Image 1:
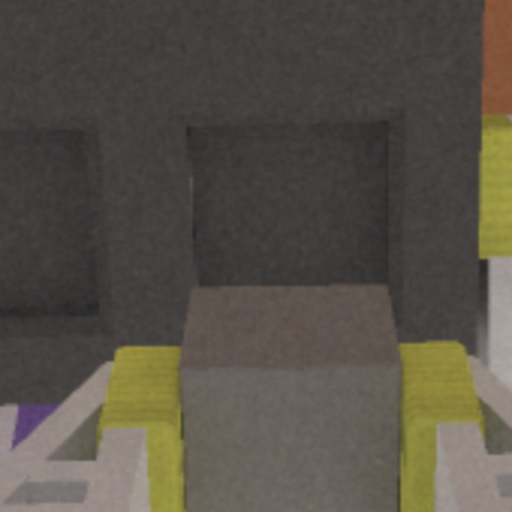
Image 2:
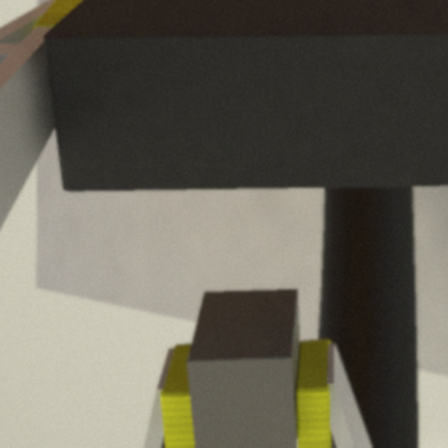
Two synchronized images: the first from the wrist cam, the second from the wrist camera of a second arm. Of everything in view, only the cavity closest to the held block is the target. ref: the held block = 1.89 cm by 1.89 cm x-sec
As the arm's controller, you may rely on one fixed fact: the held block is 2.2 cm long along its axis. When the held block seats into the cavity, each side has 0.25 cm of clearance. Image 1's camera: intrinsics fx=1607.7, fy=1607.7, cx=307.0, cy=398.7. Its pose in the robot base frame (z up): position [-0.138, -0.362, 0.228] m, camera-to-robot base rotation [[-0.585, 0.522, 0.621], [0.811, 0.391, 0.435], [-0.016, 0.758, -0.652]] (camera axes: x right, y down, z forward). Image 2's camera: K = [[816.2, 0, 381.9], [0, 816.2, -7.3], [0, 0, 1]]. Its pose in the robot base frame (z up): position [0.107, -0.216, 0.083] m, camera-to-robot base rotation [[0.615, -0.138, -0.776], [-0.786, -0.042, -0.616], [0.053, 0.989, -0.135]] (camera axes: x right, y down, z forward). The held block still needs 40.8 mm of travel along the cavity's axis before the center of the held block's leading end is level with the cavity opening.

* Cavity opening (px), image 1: (290,224)
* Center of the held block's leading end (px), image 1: (290,375)
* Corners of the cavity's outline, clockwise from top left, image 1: (186,130), (388,125), (388,312), (197,318)
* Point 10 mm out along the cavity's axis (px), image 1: (290,252)
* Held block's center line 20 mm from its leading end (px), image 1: (291,459)
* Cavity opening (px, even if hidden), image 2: (234,123)
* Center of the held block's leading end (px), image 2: (245,322)
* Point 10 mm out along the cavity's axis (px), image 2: (237,173)
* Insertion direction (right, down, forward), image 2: [0.00, -0.96, -0.28]
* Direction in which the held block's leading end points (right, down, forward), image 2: [0.00, -0.95, -0.33]
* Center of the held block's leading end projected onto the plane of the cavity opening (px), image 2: (234,127)
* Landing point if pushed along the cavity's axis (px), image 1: (288,239)

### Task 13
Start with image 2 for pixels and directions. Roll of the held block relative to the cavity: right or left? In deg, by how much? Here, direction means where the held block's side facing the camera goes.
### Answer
Right, 0.9 degrees

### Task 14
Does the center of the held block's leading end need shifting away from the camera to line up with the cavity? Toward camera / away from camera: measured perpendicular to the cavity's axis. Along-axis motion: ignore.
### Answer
Yes
